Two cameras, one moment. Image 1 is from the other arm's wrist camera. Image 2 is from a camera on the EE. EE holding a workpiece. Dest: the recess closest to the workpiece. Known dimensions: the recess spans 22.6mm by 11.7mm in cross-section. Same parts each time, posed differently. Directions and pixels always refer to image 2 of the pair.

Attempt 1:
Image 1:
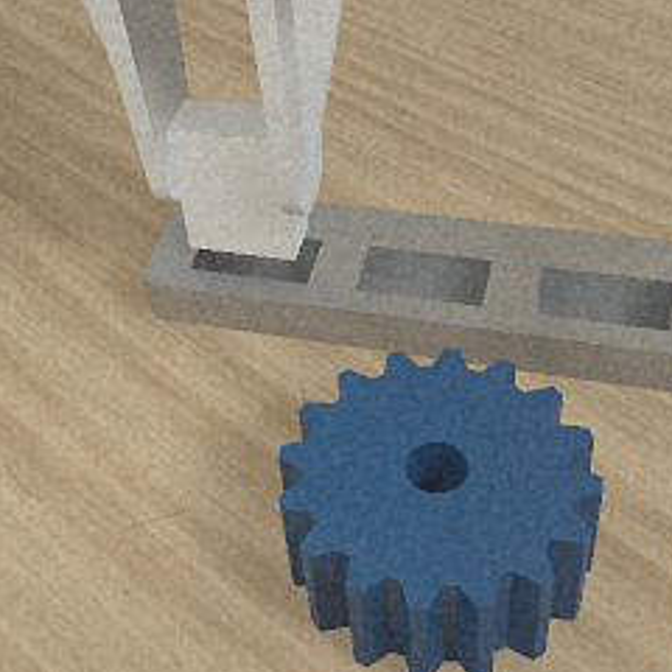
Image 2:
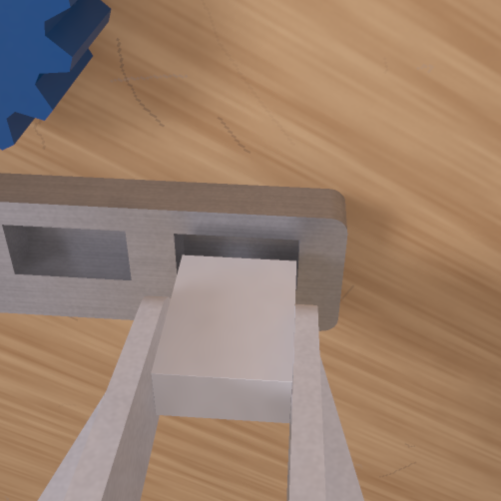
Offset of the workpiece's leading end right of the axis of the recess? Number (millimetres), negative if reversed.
0.9
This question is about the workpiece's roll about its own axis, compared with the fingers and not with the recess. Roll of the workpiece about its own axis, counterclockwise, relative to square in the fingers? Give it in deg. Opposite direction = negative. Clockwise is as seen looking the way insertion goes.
0.0
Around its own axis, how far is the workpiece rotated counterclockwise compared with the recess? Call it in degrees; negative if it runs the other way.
0.0
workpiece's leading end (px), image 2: (239, 277)

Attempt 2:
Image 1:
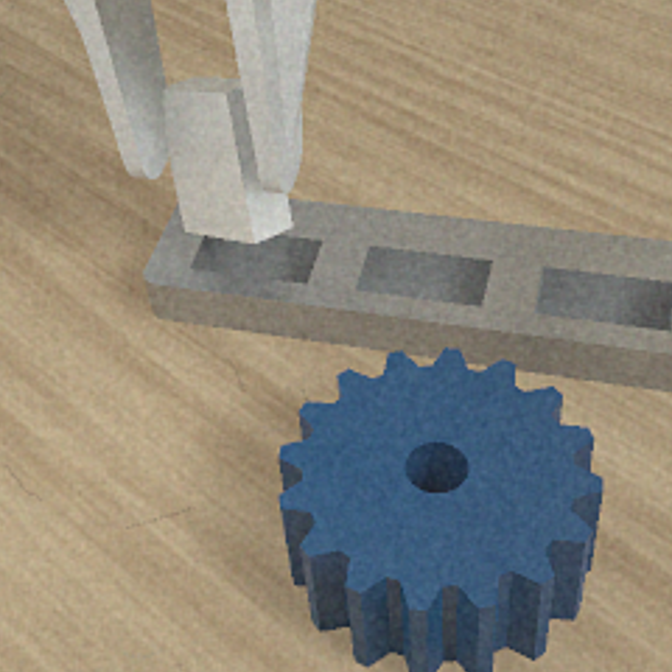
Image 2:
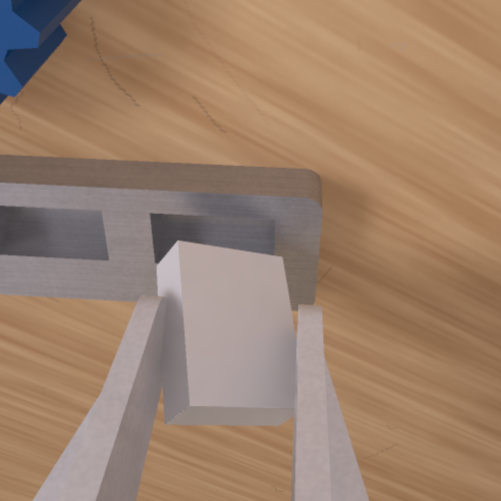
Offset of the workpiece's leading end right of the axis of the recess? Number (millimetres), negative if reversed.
1.9
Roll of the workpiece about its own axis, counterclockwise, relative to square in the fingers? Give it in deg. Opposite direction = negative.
-30.5
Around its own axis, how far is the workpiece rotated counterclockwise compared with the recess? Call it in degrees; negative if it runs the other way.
-28.2
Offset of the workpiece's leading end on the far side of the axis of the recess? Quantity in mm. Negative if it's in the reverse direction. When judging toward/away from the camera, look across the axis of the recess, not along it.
-2.0
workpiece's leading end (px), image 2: (220, 261)
